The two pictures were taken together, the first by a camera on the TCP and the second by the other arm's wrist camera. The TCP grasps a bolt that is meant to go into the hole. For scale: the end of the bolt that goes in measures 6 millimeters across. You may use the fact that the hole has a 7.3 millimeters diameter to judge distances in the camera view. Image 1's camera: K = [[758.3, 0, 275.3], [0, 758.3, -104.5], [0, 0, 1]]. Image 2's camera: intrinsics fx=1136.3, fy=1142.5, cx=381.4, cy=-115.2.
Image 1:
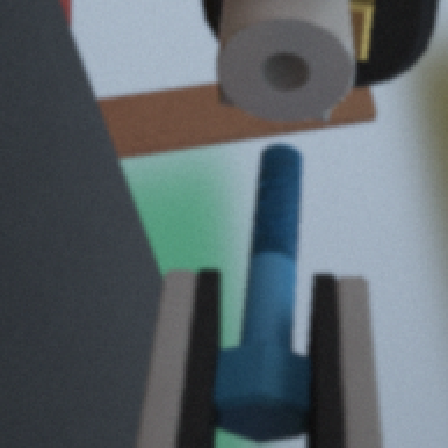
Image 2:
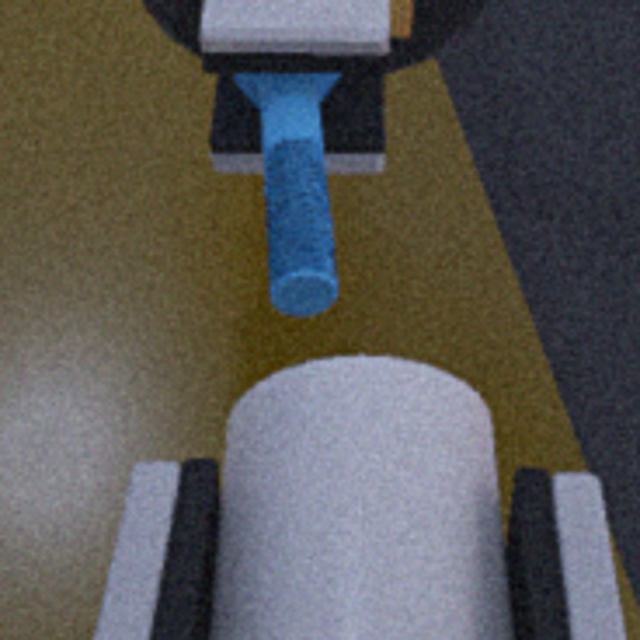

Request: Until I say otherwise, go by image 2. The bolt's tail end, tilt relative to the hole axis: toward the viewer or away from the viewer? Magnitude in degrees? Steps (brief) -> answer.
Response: Tip at (304, 296)
20 mm back along its center line: (291, 124)
If it were straight, that would be at (310, 117)
The difference has a component of 6.7 px away from the viewer
At about 6.86 px/mm, that's 6.7 / 6.86 = 1.0 mm
Its tail end leans asin(1.0 / 20) = 3° that way, so its tip points toward the viewer
=> away, 3 deg
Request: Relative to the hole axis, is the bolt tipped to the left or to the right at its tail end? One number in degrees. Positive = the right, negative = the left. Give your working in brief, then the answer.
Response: Tip at (304, 296)
20 mm back along its center line: (291, 124)
If it were straight, that would be at (310, 117)
The difference has a component of 19.5 px to the left
At about 10.06 px/mm, that's 19.5 / 10.06 = 1.9 mm
Its tail end leans asin(1.9 / 20) = 5° that way, so its tip points to the right
=> -5
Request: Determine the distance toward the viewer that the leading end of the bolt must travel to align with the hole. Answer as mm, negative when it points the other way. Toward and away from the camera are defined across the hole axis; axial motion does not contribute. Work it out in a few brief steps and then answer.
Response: Image 2: tip at (304, 296), hole at (359, 426)
Image 1: tip at (281, 156), hole at (285, 72)
Let g be the gap along the axis, d the offset away from image 2's camera, and s the offset to the right in image 2
s ≈ -4.6 mm
In image 2 it looks 10.1 mm out along the axis: 0.88 g - 0.47 d - 0.01 s = 10.1
In image 1 it looks -0.3 mm across the axis (right is positive): -1.0 d + 0.02 s = -0.3
Solving: g = 11.5 mm, d = 0.2 mm
=> +0.2
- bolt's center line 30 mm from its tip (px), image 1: (261, 403)
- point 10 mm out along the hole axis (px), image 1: (284, 123)
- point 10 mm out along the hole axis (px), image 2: (358, 310)
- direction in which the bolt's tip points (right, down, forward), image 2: [0.12, 0.56, -0.82]
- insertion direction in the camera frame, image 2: [0.02, 0.60, -0.80]
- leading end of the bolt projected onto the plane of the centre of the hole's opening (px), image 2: (300, 428)
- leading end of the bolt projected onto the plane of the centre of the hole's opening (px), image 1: (282, 96)
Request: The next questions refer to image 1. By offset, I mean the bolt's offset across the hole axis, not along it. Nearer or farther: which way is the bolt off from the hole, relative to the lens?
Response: Farther
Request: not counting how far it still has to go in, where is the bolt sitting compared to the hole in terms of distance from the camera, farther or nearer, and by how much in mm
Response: farther, 4.6 mm
